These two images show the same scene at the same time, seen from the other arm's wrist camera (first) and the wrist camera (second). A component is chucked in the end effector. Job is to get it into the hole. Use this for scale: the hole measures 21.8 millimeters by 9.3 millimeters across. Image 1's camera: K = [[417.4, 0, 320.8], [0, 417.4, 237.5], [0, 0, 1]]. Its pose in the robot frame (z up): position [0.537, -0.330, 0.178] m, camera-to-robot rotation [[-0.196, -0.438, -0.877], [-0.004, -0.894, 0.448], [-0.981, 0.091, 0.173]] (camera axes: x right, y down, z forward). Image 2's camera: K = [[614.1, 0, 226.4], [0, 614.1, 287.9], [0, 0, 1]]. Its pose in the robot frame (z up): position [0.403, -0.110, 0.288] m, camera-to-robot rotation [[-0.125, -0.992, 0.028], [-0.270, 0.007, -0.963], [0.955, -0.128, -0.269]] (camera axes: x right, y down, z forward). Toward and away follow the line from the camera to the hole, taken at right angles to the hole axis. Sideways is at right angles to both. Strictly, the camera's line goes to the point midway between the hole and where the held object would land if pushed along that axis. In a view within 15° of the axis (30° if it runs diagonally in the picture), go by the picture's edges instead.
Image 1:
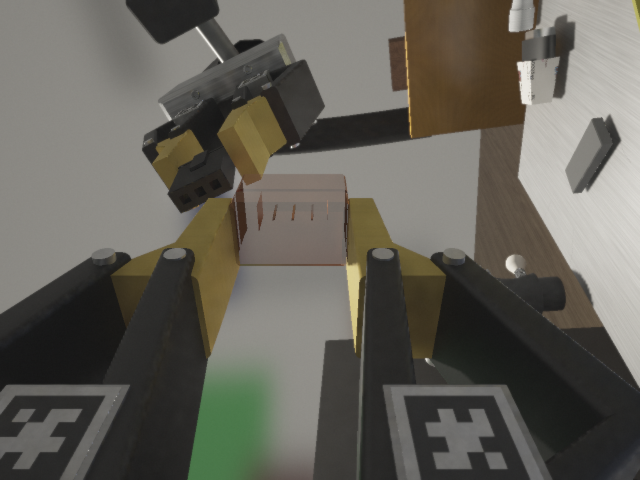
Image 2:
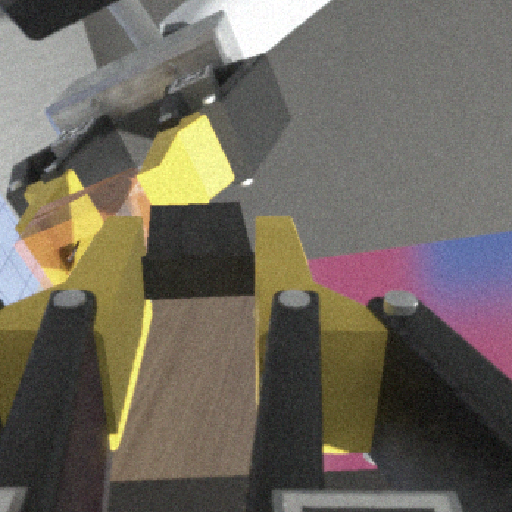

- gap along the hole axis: 7.3 mm
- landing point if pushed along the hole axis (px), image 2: [198, 206]
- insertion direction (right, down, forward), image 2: [0.05, -0.54, 0.84]
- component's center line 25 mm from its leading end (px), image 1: [207, 168]
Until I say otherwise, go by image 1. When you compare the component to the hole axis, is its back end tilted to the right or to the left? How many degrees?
left, 7°
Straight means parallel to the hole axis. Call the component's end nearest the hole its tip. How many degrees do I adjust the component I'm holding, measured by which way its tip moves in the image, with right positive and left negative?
-7°
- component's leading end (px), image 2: [195, 219]
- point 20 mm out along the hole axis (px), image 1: [297, 181]
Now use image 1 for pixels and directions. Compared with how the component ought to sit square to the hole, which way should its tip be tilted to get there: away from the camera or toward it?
Away from the camera
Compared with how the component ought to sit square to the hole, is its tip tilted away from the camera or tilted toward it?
Toward it
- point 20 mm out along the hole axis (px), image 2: [66, 296]
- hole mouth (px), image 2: [86, 254]
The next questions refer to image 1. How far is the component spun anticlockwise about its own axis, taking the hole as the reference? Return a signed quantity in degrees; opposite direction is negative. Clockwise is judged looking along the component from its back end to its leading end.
-24
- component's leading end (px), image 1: [200, 191]
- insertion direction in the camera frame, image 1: [0.00, 0.49, -0.87]
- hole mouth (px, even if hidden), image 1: [294, 203]
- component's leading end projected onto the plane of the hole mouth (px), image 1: [194, 200]
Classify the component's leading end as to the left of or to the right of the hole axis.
left
